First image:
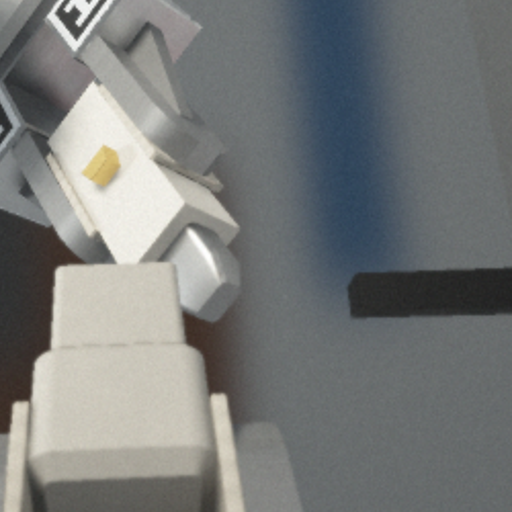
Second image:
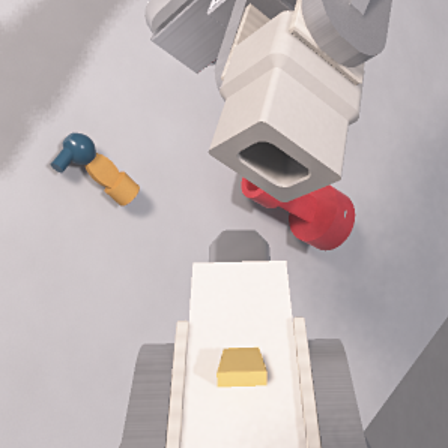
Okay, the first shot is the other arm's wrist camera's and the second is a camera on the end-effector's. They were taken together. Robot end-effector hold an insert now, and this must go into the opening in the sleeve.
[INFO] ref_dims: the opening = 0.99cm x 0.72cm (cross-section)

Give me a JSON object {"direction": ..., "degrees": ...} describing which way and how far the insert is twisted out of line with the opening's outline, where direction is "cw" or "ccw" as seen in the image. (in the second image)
{"direction": "ccw", "degrees": 42}

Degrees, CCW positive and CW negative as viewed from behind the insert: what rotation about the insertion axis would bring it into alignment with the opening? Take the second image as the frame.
-42°

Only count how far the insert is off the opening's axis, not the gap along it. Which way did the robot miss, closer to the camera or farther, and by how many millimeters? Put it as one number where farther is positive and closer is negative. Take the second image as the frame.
+14 mm
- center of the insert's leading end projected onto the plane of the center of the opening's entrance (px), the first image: [226, 342]
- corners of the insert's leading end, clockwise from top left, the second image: [219, 230], [257, 229], [257, 248], [220, 249]
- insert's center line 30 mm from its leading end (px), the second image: [243, 439]

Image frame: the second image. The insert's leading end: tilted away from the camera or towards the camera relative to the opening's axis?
away

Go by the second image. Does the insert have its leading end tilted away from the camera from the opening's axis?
yes
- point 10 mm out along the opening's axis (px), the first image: [115, 251]

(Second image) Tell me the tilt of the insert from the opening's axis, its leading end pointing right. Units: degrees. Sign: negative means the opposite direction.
-12

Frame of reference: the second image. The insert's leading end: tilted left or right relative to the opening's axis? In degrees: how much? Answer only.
left, 12 degrees
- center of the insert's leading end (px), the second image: [239, 239]
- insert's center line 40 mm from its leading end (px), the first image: [102, 135]
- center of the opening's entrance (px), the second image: [273, 165]
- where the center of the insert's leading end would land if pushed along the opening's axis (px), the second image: [247, 206]
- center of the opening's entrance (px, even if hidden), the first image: [117, 314]
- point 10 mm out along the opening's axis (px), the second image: [259, 224]
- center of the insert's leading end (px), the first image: [219, 302]

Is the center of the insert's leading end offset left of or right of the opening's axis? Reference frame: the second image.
left

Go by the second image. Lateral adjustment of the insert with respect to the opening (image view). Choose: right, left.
Right
